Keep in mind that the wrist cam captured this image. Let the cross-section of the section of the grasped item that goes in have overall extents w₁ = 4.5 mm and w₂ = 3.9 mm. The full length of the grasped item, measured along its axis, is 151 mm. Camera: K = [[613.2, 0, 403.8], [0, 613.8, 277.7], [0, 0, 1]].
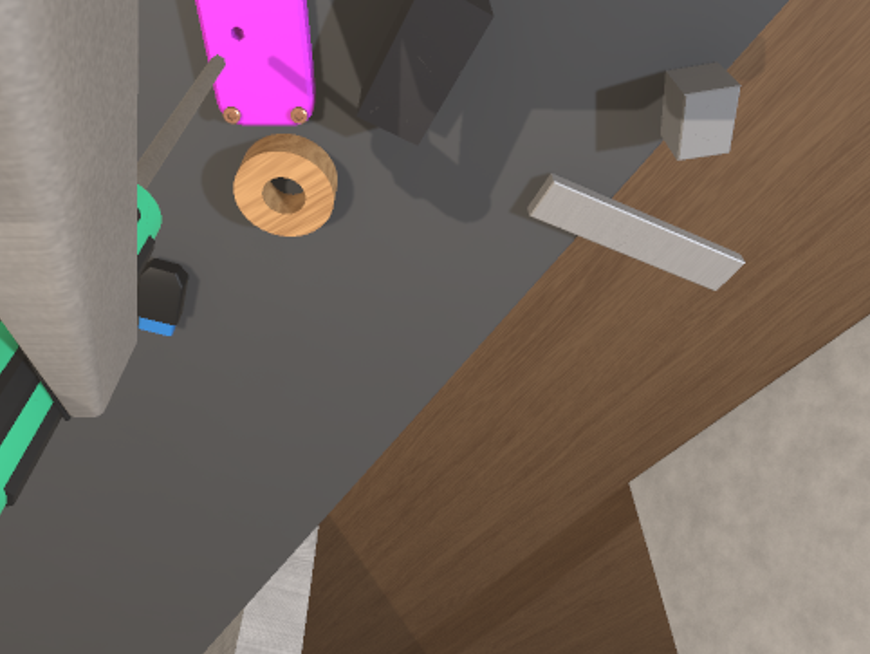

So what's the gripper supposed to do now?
It's lined up and straight, so push it straight in.
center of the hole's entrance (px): (237, 33)
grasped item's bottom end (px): (218, 61)
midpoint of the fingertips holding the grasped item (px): (29, 379)
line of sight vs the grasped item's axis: 27°
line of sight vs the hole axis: 24°
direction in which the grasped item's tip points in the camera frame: [0.02, -0.64, 0.76]
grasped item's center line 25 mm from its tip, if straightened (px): (196, 94)
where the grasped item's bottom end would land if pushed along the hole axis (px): (237, 33)
